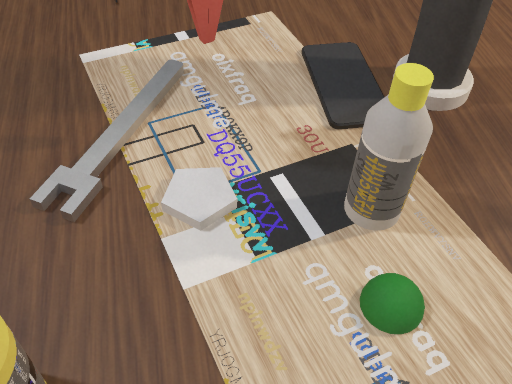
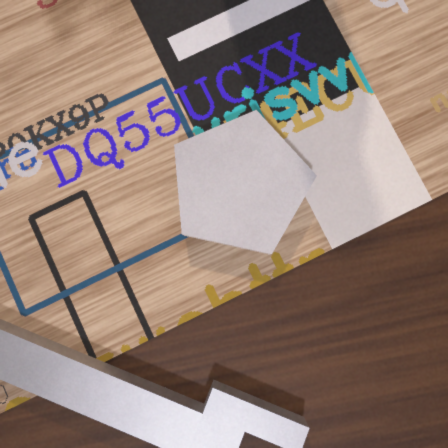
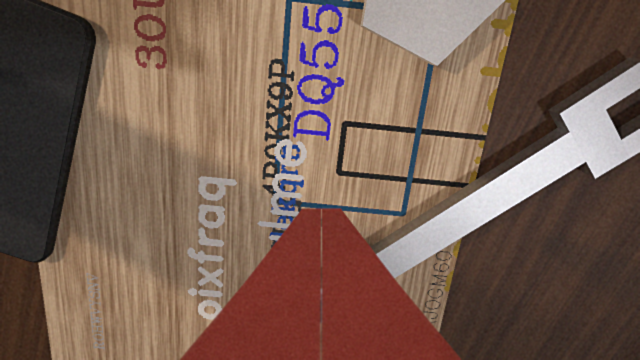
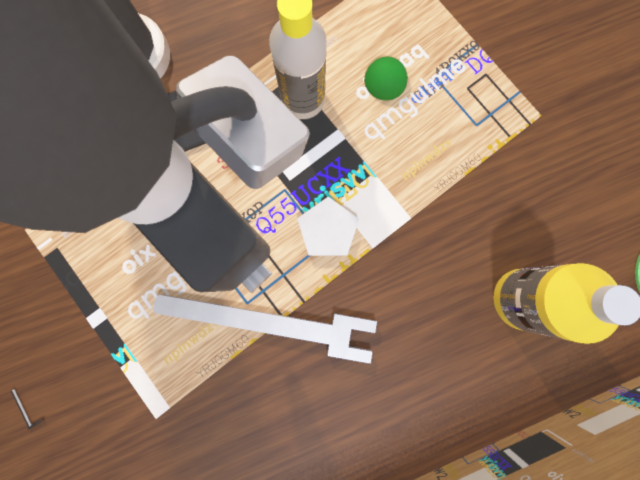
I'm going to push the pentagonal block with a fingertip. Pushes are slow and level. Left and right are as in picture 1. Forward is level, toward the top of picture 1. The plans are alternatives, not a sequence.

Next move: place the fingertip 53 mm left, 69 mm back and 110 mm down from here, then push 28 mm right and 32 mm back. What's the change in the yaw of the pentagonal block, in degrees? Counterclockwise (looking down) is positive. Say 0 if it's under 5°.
23

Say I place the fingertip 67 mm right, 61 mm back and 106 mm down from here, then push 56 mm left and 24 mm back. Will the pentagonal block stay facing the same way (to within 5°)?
Yes.

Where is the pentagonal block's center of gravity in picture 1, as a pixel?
[199, 195]

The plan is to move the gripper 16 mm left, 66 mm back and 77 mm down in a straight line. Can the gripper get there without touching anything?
Yes

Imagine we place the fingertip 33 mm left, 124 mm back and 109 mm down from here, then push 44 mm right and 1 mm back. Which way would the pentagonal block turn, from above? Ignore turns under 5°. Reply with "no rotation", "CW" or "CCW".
CCW

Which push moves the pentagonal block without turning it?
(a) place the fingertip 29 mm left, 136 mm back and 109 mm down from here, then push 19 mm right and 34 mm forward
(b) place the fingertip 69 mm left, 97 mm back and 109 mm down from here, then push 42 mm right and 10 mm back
(a)

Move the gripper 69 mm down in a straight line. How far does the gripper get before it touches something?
All the way

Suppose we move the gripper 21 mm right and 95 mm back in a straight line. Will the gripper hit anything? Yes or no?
No
